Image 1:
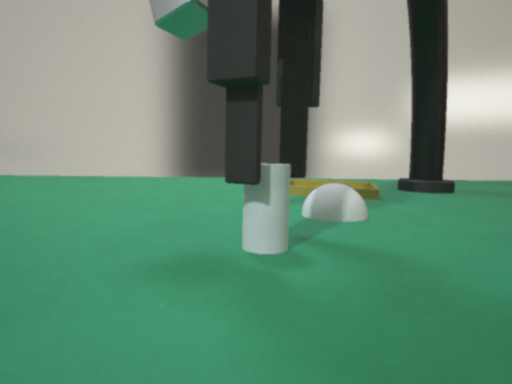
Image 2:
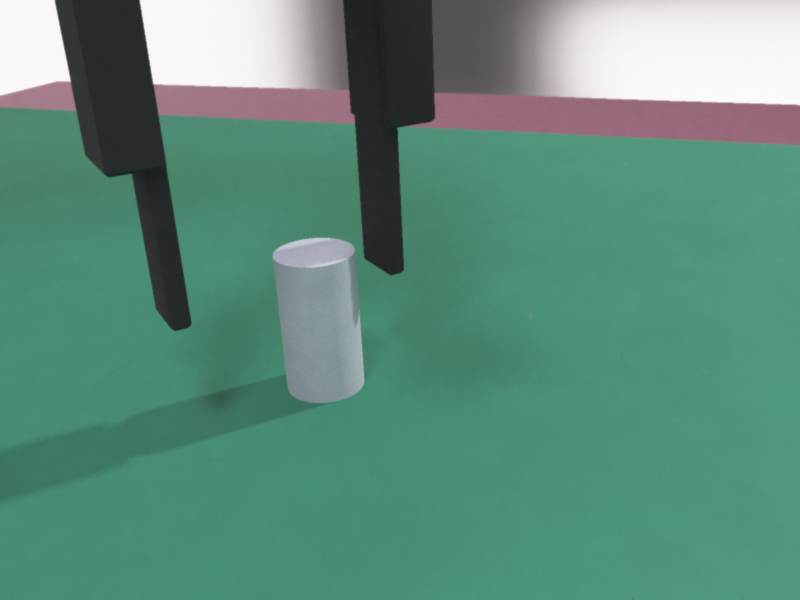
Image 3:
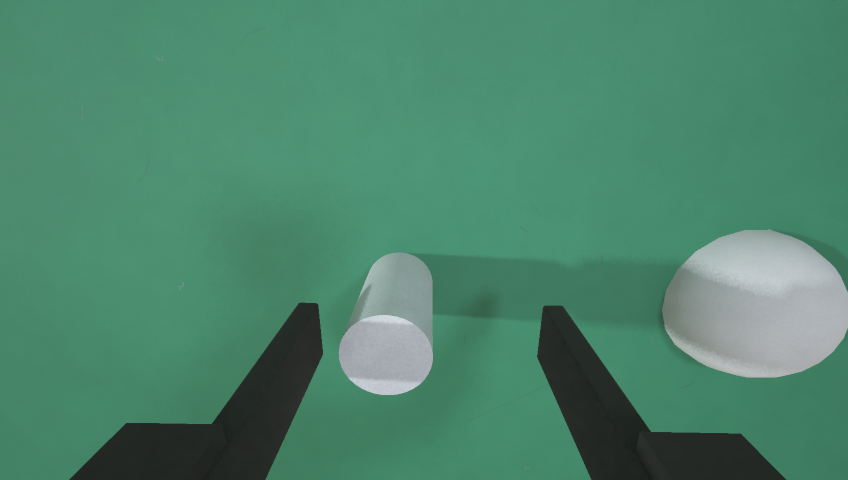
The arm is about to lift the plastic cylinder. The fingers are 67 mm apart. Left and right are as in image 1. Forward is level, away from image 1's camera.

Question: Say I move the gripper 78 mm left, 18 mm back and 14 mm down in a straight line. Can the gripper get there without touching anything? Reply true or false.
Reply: true
